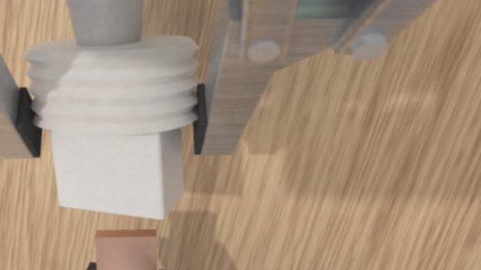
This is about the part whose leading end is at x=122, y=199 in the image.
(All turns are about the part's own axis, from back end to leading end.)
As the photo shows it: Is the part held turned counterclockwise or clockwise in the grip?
clockwise
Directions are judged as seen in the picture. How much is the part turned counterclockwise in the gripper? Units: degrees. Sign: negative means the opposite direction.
-22
